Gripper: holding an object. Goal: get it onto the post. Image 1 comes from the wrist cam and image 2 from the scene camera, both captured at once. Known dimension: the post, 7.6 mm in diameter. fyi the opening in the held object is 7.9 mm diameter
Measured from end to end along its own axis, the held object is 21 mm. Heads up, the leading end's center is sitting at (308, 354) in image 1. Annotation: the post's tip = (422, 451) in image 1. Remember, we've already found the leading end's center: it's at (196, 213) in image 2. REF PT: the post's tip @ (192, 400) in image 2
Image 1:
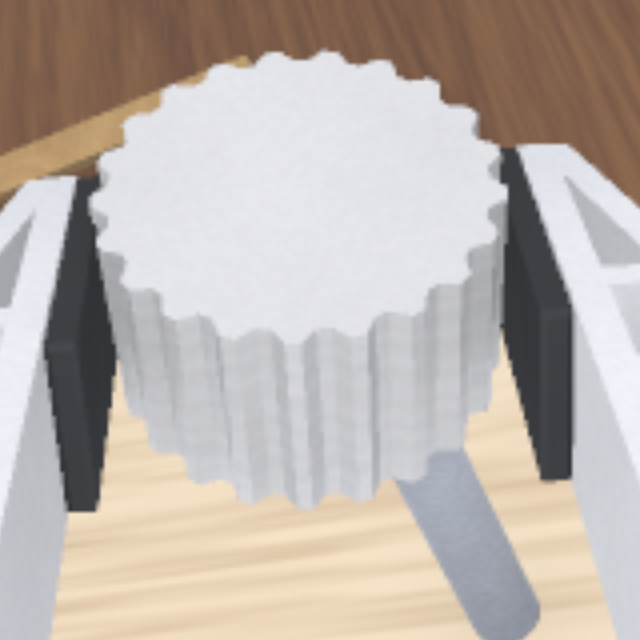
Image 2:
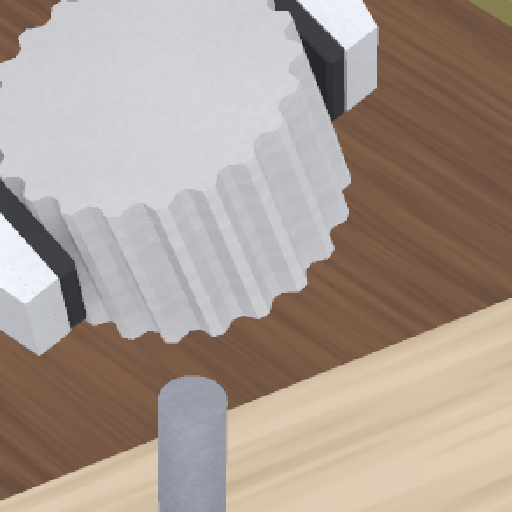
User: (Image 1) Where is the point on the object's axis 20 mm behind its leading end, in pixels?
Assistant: (297, 193)
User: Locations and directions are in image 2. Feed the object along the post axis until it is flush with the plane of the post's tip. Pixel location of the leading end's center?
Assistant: (196, 361)
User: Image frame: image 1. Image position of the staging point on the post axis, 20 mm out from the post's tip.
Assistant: (354, 319)
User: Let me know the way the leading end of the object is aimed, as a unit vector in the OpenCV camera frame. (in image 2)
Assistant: [0.26, 0.63, 0.73]
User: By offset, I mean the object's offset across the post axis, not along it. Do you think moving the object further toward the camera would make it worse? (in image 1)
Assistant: Yes
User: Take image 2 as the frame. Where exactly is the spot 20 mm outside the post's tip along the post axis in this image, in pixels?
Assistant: (193, 265)
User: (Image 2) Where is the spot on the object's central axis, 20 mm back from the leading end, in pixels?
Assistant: (143, 91)
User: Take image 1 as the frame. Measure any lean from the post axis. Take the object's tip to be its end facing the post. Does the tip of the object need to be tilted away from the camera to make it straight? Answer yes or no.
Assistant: no
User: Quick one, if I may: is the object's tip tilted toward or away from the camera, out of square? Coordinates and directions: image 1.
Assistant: Away
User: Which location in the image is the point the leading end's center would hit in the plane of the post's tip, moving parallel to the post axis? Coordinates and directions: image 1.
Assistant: (387, 498)
